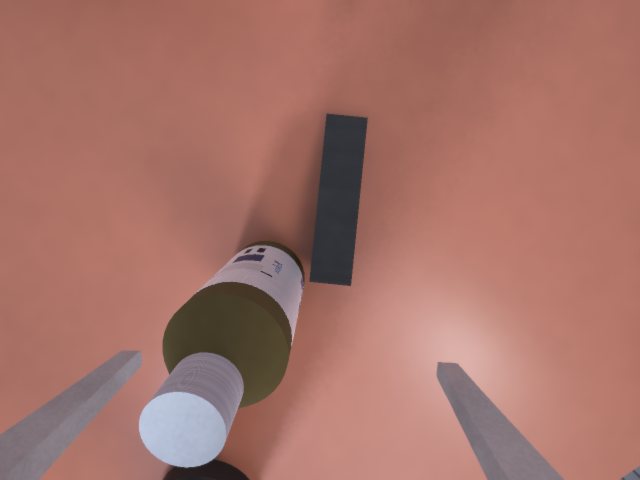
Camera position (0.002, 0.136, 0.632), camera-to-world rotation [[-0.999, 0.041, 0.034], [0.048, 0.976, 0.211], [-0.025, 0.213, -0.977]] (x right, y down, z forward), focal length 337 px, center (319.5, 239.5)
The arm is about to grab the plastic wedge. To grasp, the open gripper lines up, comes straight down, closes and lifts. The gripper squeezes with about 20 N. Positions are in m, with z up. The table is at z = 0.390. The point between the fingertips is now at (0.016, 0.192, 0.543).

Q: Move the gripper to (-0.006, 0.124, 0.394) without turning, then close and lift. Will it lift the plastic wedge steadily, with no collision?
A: Yes.
